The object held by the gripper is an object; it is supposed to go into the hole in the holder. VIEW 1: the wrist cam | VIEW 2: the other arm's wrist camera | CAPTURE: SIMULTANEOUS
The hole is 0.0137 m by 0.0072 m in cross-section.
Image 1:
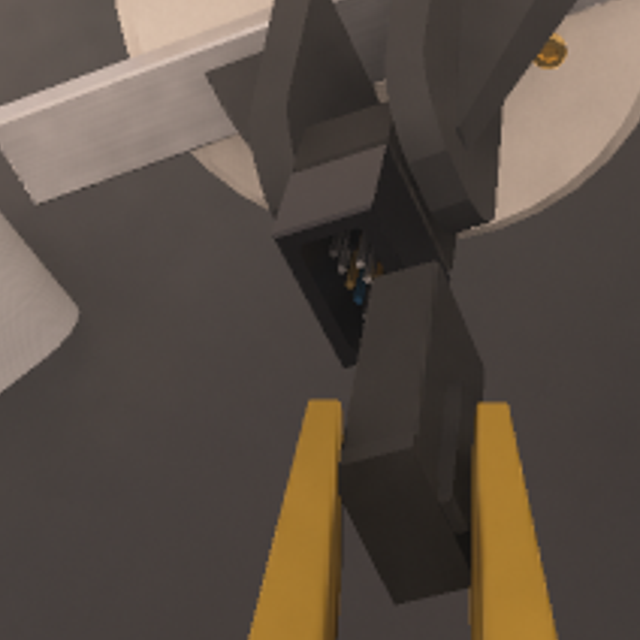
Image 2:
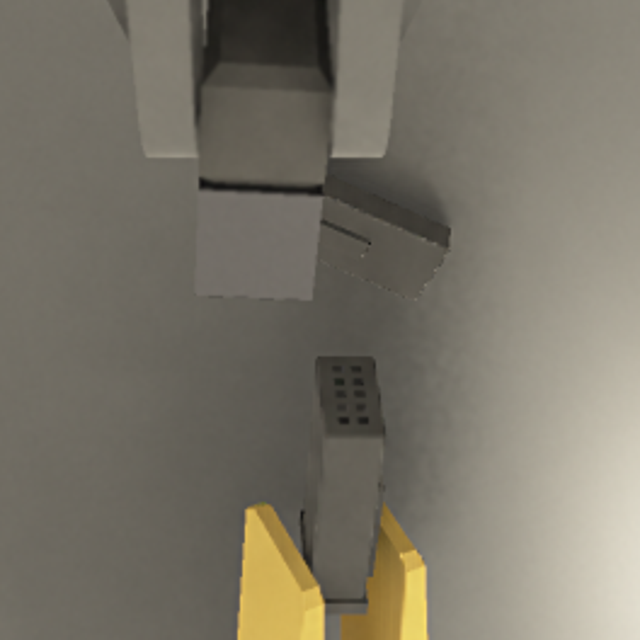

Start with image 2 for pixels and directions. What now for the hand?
Turn the object 2° counterclockwise, as seen from its tail end. Shift the object 11 mm left and 3 mm to the far side. Then slide it straight in.
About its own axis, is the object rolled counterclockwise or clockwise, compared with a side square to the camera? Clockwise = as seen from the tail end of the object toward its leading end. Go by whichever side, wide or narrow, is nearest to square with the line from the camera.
clockwise
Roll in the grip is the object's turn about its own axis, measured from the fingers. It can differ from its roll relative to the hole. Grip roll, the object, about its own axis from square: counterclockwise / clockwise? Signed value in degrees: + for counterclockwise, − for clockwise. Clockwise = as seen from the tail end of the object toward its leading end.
22
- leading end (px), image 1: [429, 325]
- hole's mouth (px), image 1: [357, 290]
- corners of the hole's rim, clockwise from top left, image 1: [296, 246], [362, 226], [416, 333], [352, 352]
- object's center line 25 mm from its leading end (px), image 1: [406, 503]
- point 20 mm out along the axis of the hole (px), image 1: [328, 412]
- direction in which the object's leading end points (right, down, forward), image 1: [0.03, -0.56, 0.83]
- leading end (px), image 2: [350, 394]
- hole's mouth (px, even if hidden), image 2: [253, 245]
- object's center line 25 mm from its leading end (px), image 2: [333, 549]
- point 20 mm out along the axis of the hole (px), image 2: [243, 392]
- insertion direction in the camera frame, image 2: [0.06, -0.73, -0.68]
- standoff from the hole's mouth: 16 mm
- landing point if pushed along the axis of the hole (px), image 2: [367, 273]
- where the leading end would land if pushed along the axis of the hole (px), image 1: [445, 231]
